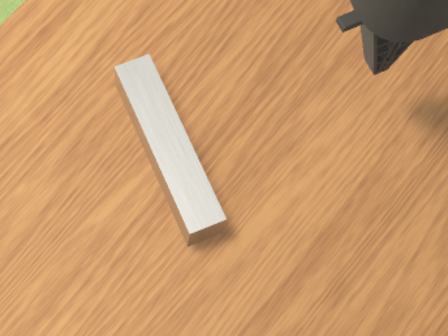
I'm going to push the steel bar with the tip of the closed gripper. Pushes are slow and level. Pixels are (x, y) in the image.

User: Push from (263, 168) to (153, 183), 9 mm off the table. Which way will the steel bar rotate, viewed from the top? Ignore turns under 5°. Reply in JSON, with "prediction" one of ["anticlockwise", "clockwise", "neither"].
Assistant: {"prediction": "clockwise"}
